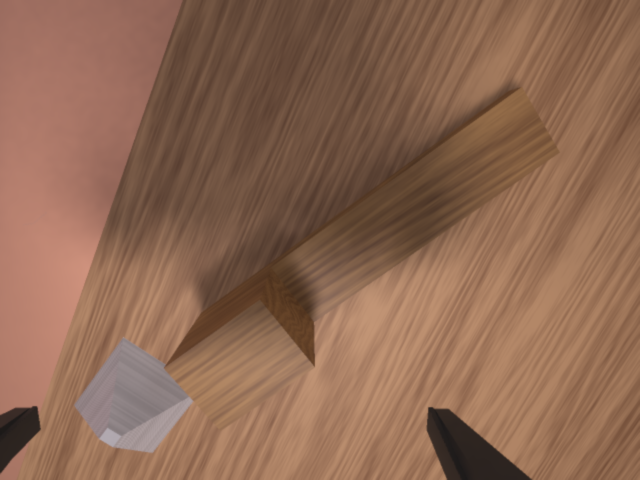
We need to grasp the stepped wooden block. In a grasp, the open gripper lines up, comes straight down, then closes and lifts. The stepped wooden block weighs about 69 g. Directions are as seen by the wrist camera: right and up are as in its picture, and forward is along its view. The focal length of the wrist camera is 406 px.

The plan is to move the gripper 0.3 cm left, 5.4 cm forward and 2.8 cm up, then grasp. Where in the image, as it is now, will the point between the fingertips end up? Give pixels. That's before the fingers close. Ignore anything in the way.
(255, 291)

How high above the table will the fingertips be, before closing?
2.5 cm

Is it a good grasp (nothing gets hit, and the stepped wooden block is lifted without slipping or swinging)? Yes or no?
No

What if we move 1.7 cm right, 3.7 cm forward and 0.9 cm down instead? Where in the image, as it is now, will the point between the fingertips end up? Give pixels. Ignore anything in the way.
(303, 397)

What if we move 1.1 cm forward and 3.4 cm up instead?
(243, 288)
